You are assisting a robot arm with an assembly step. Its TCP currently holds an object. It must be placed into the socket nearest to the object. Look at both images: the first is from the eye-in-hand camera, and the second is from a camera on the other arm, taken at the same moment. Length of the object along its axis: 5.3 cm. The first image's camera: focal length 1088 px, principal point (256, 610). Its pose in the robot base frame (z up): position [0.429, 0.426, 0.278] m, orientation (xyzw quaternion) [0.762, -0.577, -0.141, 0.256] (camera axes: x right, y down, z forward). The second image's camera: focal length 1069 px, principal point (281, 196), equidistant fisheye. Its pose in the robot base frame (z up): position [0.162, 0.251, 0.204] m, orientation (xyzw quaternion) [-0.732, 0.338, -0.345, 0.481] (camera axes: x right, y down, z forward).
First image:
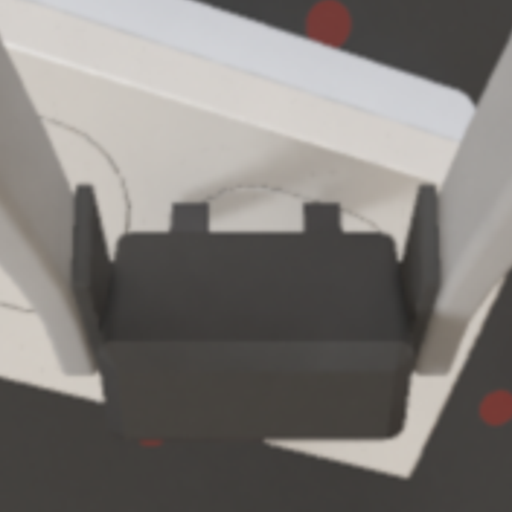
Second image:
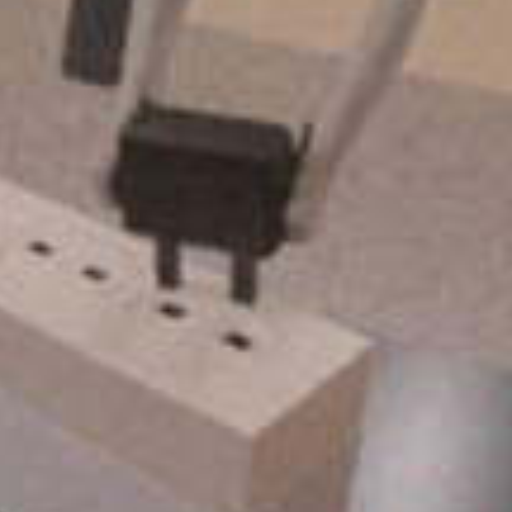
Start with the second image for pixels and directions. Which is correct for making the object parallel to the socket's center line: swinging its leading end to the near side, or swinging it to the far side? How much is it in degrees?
Near side, 7°
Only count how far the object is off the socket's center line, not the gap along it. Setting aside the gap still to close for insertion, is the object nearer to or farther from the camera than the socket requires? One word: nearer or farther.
farther
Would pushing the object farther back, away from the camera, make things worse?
Yes
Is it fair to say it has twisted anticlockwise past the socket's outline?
Yes
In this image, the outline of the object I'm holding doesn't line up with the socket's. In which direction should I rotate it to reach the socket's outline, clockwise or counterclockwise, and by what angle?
Clockwise, 18°.
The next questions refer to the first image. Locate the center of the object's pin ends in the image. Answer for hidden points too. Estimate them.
(256, 212)
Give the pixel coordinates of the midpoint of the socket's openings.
(282, 290)
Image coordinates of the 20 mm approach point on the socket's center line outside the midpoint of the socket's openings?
(289, 341)
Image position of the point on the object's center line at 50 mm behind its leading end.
(256, 392)
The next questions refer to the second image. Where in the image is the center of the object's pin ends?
(206, 294)
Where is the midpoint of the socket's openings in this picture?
(204, 325)
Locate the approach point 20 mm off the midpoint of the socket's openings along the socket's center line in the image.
(210, 258)
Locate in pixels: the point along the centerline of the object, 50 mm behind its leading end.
(205, 132)
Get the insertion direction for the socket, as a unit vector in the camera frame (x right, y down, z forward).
[-0.11, 0.91, 0.40]
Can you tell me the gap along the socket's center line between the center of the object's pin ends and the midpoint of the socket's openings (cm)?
0.10 cm
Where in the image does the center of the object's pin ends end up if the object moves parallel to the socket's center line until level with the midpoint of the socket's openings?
(205, 297)
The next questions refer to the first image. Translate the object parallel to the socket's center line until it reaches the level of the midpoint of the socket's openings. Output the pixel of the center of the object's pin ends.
(255, 210)
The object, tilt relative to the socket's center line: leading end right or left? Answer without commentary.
Right
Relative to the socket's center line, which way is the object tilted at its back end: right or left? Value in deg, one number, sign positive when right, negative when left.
-4
